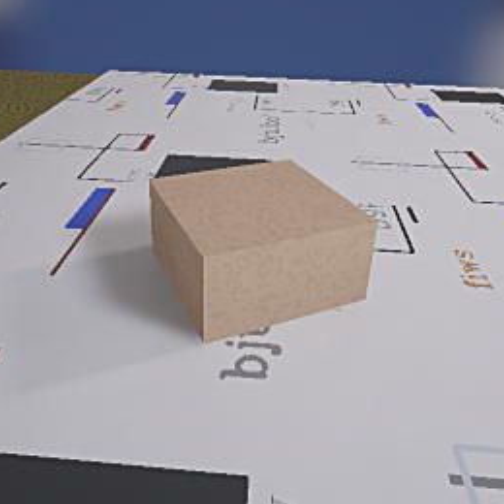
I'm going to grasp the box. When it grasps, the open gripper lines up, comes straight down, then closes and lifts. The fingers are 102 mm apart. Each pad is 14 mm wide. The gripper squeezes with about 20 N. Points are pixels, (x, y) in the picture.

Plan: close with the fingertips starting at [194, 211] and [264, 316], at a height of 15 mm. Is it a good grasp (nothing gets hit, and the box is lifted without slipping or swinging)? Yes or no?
Yes
